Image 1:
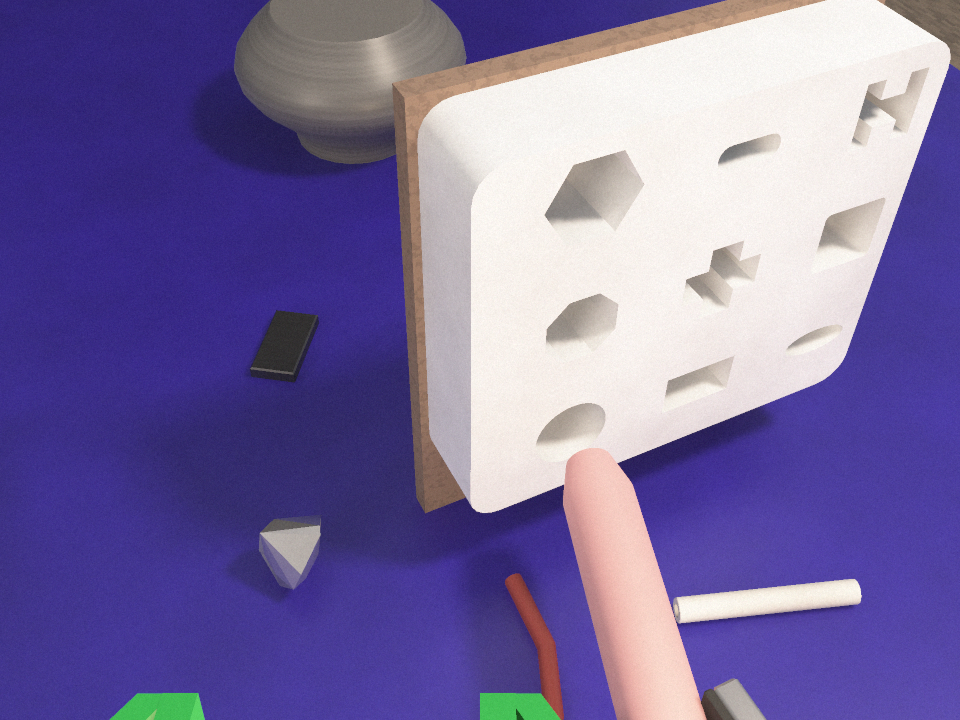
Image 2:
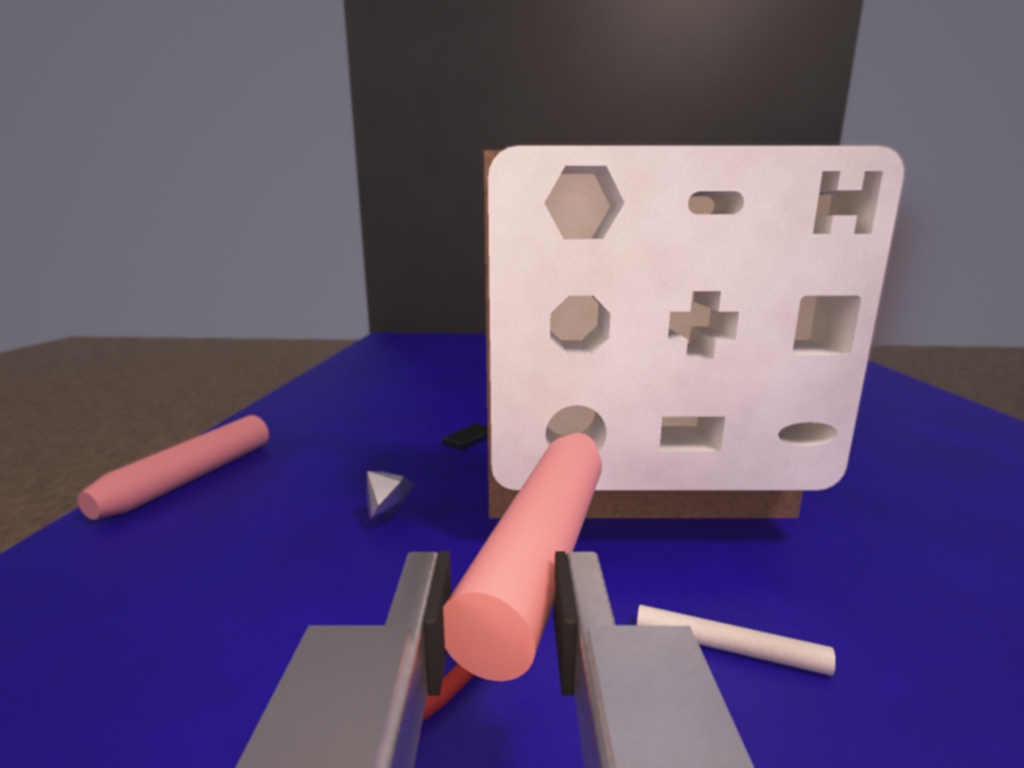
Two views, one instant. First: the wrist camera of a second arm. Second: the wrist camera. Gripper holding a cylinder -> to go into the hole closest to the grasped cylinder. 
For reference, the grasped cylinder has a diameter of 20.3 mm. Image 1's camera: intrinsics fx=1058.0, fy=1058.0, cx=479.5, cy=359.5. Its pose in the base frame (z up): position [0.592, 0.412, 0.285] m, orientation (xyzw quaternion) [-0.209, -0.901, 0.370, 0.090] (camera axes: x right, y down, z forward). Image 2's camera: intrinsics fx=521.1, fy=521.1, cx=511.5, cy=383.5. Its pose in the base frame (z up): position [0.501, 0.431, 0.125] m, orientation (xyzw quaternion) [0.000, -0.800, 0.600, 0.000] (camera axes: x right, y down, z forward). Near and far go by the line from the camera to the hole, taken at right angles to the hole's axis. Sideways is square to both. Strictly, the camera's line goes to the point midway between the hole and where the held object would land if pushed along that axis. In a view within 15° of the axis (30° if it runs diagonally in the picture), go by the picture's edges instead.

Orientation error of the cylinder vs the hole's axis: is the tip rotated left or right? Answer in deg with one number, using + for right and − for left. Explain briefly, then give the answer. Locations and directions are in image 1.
Tip at (588, 463)
50 mm back along its center line: (631, 613)
If it were straight, that would be at (687, 598)
The difference has a component of 53.4 px left
At about 3.89 px/mm, that's 53.4 / 3.89 = 13.7 mm
Its rear end leans asin(13.7 / 50) = 16° that way, so its tip points right
Answer: 16
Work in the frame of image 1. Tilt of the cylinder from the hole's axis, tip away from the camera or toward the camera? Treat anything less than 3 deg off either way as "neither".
Away
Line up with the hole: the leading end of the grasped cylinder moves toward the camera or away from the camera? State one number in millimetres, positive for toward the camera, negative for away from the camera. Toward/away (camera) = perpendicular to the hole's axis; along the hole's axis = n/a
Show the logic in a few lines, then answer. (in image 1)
Image 1: tip at (588, 463), hole at (570, 433)
Image 2: tip at (579, 450), hole at (575, 434)
Let g be the gap along the axis, d the offset away from image 1's camera, and s the offset to the right in image 1
s ≈ -0.9 mm
In image 1 it looks 10.0 mm out along the axis: 0.84 g + 0.54 d = 10.0
In image 2 it looks 6.0 mm out along the axis: 0.39 g + 0.91 d - 0.12 s = 6.0
Solving: g = 10.7 mm, d = 1.9 mm
Answer: 1.9
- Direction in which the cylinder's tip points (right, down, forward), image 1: [-0.15, -0.70, 0.70]
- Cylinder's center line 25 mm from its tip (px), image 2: (564, 479)
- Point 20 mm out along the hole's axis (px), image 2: (582, 455)
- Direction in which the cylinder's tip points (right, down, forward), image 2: [0.31, -0.26, 0.91]
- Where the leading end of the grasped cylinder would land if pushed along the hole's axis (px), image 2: (575, 439)
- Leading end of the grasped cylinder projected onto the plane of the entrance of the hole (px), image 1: (570, 437)
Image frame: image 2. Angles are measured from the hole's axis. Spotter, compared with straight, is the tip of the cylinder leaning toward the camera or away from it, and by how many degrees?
Away from the camera, 6°
